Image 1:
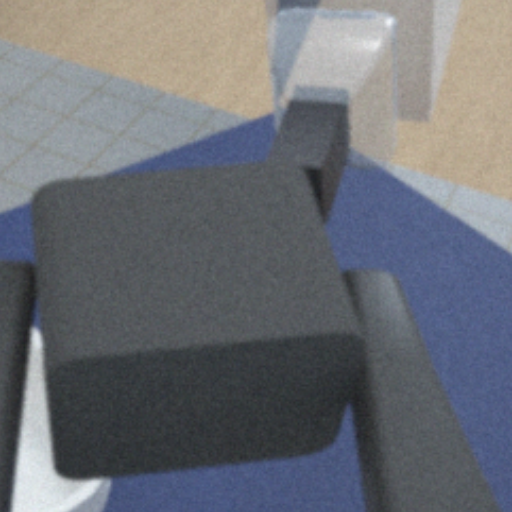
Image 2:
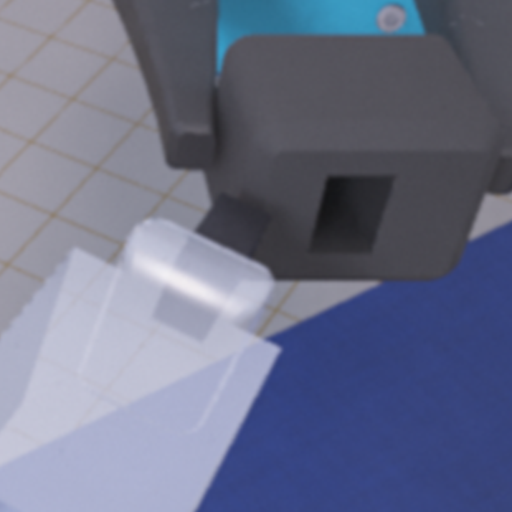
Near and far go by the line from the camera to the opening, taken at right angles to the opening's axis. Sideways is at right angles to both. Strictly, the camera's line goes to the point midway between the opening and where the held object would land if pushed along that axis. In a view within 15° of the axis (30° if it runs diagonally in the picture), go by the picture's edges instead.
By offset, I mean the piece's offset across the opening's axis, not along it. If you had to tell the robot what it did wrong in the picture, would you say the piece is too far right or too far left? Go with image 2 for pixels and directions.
I'd say it's too far left.
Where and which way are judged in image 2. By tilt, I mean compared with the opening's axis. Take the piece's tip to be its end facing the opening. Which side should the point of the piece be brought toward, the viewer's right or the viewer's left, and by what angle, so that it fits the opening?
The viewer's left, 24.9°
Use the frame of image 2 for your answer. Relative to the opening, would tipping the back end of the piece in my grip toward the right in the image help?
Yes
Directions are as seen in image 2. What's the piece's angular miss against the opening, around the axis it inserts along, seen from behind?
11.5 degrees clockwise
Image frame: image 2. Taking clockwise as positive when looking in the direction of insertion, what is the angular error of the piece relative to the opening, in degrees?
11.5°
